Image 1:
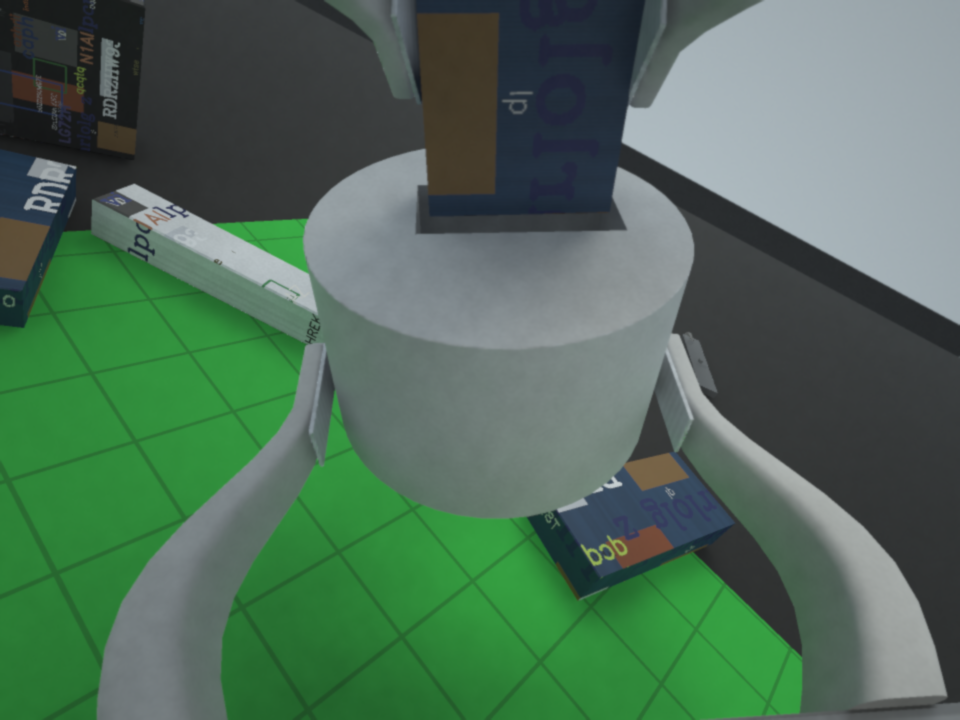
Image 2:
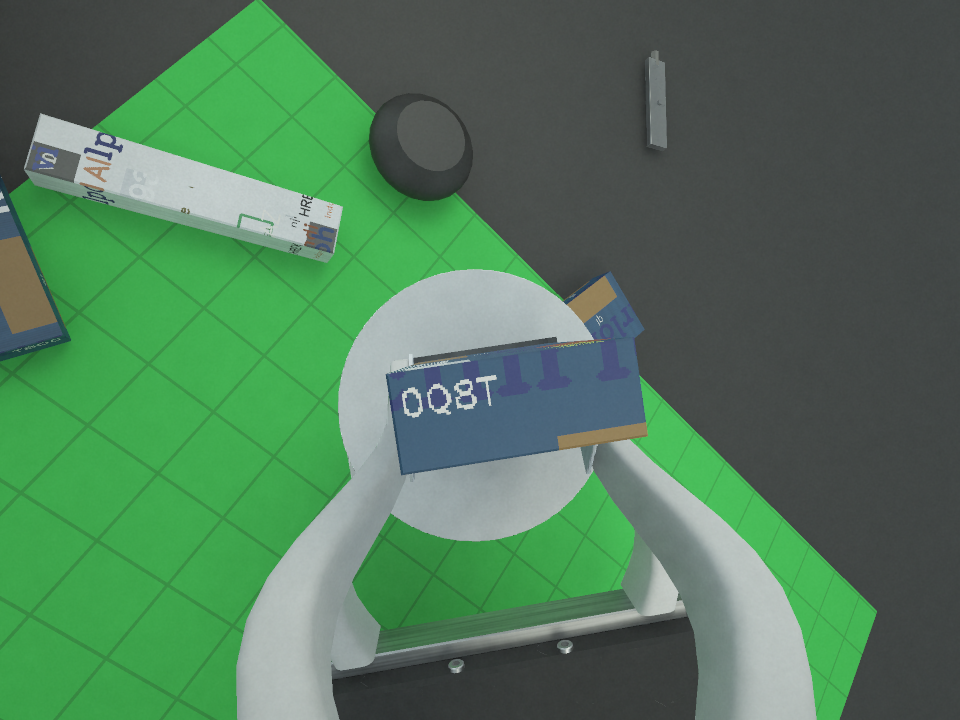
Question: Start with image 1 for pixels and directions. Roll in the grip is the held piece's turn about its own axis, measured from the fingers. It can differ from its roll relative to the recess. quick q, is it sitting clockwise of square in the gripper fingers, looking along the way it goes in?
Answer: no
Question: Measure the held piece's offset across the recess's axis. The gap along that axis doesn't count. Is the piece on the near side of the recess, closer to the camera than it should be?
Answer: No
